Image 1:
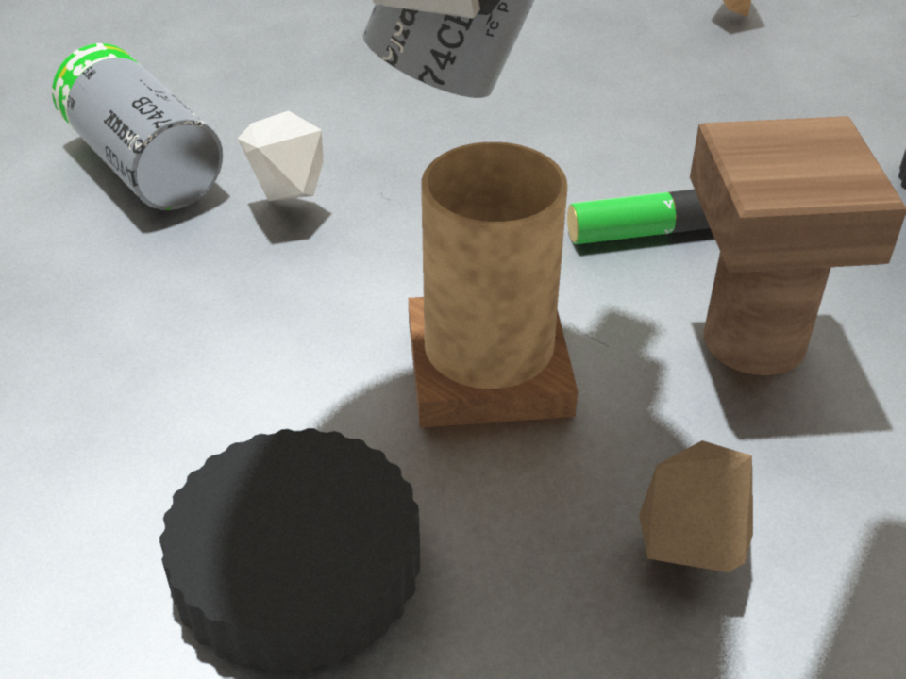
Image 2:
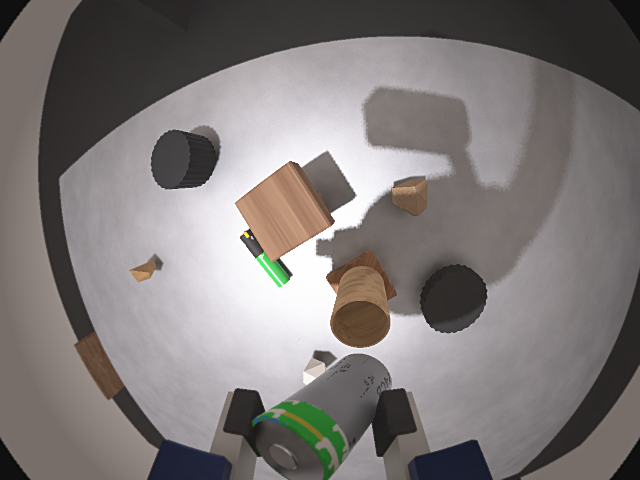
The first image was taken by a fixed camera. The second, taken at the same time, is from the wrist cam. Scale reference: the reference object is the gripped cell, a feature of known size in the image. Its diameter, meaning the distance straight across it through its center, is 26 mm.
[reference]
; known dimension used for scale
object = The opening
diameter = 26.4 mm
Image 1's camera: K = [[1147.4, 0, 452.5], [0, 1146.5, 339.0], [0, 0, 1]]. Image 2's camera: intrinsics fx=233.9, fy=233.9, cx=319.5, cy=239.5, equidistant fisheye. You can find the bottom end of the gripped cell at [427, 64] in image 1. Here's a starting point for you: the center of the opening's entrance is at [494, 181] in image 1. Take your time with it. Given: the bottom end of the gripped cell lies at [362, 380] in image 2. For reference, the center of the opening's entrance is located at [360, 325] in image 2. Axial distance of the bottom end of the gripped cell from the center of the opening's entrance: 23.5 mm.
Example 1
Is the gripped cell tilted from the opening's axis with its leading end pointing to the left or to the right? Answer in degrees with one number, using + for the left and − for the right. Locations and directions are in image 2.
-21
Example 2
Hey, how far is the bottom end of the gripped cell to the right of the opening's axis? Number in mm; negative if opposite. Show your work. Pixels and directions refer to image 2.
Leading end at [362, 380], opening at [360, 325]
Gap along the axis ≈ 23.5 mm
Pushed straight in, it lands at [363, 346]
Its miss has a component of 4.1 px to the right
Scale that way ≈ 2.06 px/mm
Offset = 4.1 / 2.06 = 2.0 mm
Answer: +2.0
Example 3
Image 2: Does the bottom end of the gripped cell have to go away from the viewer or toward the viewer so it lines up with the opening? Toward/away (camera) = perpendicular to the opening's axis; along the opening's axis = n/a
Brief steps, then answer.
Image 2: leading end at [362, 380], opening at [360, 325]
Image 1: leading end at [427, 64], opening at [494, 181]
Let g be the gap along the axis, d the offset away from image 2's camera, and s the offset to the right in image 2
s ≈ 2.0 mm
In image 2 it looks 24.1 mm out along the axis: 0.55 g + 0.83 d - 0.01 s = 24.1
In image 1 it looks 21.1 mm out along the axis: 0.82 g + 0.22 d - 0.53 s = 21.1
Solving: g = 23.4 mm, d = 13.6 mm
Answer: Toward
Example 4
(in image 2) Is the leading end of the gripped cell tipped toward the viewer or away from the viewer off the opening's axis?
Away
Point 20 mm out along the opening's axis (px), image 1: [497, 92]
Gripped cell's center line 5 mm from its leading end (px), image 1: [438, 40]
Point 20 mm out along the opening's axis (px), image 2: [358, 352]
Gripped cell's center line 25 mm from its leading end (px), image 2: [332, 411]
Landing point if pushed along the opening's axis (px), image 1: [429, 170]
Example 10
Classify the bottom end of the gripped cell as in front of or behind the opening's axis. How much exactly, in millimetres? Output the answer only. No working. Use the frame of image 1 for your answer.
3.6 mm behind
